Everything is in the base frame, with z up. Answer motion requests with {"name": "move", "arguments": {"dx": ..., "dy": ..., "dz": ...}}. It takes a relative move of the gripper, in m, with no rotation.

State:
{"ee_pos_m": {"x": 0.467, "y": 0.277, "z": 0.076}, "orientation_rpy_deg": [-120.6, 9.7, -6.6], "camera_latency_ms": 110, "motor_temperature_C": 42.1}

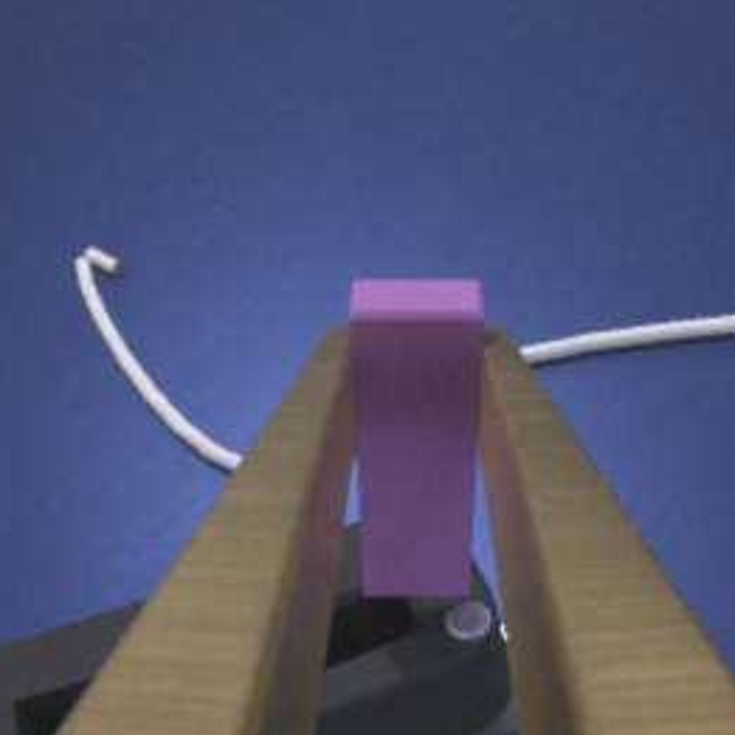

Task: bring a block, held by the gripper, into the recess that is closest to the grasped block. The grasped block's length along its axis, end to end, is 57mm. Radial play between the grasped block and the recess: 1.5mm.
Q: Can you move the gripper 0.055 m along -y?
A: {"name": "move", "arguments": {"dx": 0.000, "dy": -0.055, "dz": 0.000}}
